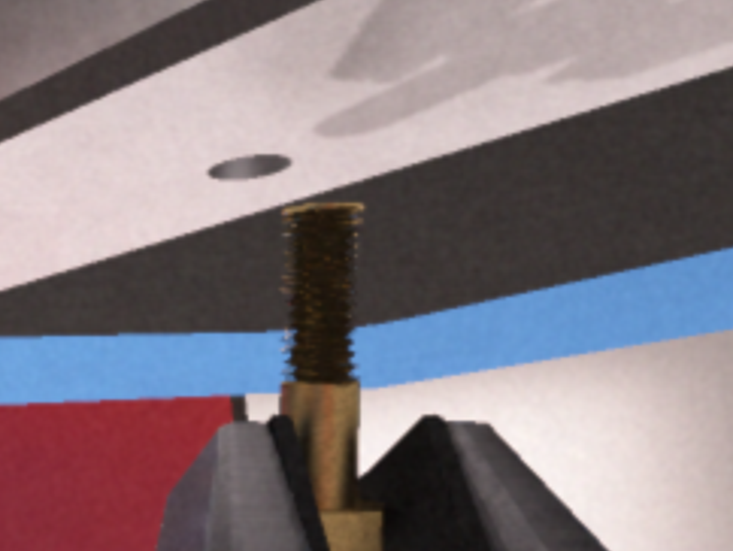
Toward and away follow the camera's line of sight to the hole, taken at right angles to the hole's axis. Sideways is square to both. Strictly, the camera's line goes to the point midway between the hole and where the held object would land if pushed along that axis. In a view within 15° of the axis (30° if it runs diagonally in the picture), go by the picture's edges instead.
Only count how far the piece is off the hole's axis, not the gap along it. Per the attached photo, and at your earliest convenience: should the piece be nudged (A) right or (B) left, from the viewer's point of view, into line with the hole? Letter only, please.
B
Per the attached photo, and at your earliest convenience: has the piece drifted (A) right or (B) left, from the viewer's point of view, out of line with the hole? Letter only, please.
A
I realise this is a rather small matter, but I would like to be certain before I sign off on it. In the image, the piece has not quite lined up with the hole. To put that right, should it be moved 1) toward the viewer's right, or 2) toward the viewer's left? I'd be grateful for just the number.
2
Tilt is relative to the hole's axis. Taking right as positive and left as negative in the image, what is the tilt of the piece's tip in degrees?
3°
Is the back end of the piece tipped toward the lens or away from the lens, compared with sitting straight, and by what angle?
Away from the lens, 12°
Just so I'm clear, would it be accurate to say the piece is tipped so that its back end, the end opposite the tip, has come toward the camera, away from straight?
No
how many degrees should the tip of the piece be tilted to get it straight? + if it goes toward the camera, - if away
-12°
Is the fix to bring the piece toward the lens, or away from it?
Away from the lens, 4.2 mm.
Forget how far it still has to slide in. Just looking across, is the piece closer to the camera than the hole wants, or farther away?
closer
